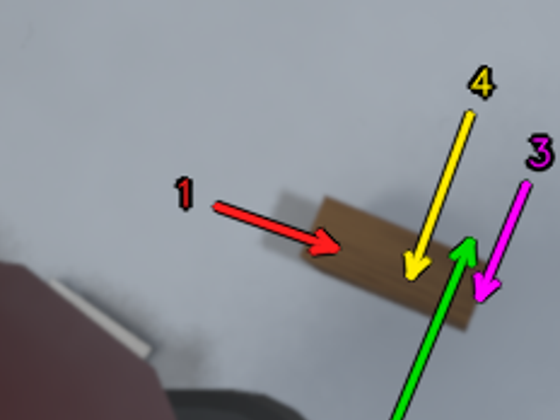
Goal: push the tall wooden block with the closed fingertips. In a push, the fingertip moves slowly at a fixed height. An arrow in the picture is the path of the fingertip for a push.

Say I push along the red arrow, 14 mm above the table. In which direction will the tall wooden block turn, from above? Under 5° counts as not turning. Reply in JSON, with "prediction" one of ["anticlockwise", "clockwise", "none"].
{"prediction": "none"}
